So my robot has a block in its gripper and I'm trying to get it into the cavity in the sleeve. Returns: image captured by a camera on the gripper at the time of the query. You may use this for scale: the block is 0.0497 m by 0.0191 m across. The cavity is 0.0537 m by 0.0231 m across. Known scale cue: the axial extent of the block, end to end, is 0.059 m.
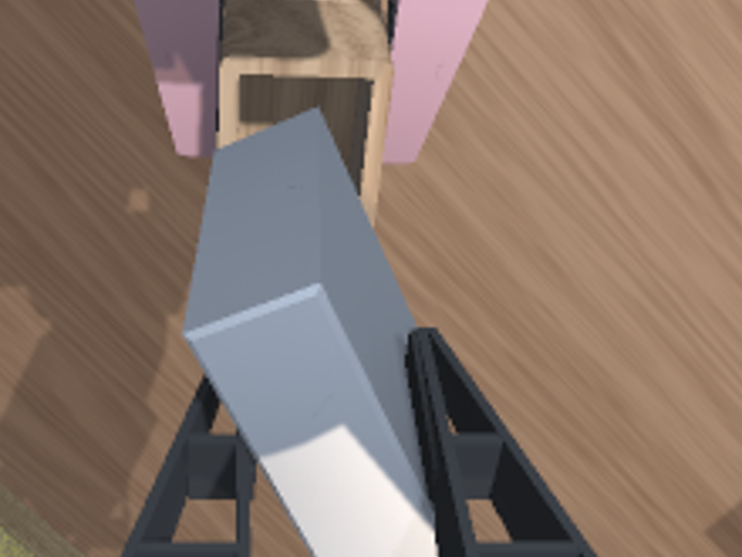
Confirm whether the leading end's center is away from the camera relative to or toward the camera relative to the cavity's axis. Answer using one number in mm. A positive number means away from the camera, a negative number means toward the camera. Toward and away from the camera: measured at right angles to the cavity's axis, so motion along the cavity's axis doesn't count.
0.9
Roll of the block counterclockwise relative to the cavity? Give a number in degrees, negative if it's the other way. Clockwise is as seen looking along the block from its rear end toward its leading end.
27
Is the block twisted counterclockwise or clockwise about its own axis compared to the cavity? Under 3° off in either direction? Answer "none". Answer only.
counterclockwise
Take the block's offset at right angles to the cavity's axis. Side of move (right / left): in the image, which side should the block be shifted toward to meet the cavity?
Left
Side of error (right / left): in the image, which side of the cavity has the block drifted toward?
Right
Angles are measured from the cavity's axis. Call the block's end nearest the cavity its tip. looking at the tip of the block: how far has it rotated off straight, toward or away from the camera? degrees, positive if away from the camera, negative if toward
+6°
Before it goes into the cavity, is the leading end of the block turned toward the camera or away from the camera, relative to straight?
away
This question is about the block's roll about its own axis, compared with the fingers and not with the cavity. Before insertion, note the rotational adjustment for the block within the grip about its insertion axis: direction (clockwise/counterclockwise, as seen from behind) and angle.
Clockwise, 26°
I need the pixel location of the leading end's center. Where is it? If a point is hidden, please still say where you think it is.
(323,246)
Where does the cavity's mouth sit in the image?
(296,210)
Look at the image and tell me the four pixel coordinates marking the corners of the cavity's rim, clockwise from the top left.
(238,73), (374,78), (344,325), (229,320)
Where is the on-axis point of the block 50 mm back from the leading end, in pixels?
(325,414)
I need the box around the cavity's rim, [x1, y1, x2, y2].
[229, 73, 374, 325]
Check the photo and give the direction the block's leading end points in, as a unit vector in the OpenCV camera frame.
[0.06, -0.57, 0.82]
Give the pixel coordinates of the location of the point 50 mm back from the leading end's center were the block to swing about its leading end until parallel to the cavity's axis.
(336,441)
